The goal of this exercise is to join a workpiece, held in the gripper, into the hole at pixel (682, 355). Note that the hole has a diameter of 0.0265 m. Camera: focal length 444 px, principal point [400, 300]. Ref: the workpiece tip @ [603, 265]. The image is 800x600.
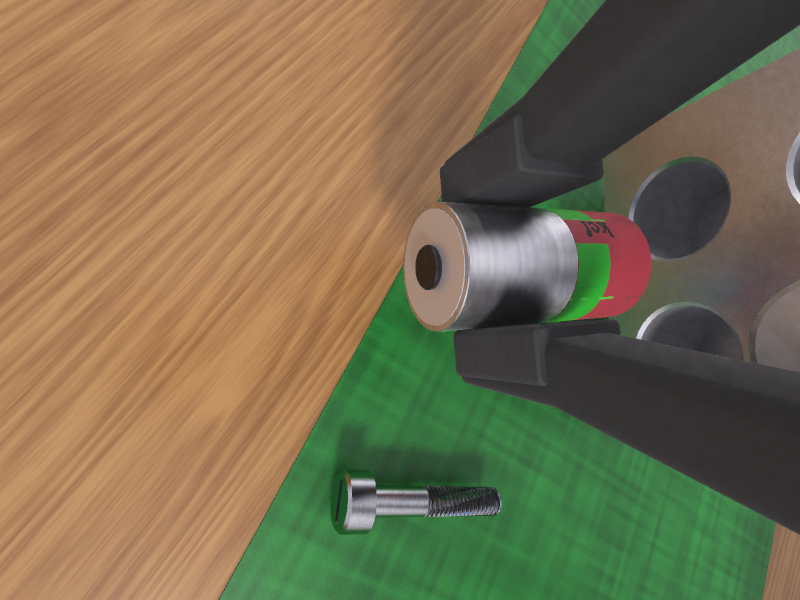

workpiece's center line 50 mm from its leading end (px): [430, 267]
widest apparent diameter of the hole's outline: 105 px
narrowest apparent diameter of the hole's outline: 99 px
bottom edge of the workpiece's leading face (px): [600, 316]
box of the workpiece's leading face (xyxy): [563, 213, 652, 316]
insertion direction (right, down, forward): [0.91, 0.09, 0.41]
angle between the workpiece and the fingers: 90°
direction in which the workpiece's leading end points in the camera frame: [0.90, -0.04, 0.44]
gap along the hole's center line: 23.9 mm
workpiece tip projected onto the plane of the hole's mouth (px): [666, 276]
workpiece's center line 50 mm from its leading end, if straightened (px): [427, 235]

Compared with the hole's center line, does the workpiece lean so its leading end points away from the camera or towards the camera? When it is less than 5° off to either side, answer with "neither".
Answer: neither

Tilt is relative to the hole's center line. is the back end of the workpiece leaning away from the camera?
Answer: no

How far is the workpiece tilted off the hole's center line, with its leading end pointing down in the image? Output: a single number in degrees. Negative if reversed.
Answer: -8

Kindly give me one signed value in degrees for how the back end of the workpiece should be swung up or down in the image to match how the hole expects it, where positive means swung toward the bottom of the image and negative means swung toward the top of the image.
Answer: -8°

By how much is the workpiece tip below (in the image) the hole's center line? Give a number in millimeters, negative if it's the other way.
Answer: -20.6

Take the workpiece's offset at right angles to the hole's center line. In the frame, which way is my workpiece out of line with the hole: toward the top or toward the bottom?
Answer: top

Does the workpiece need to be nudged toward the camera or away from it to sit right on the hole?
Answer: Toward it

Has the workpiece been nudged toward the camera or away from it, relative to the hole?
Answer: Away from it
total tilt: 8°
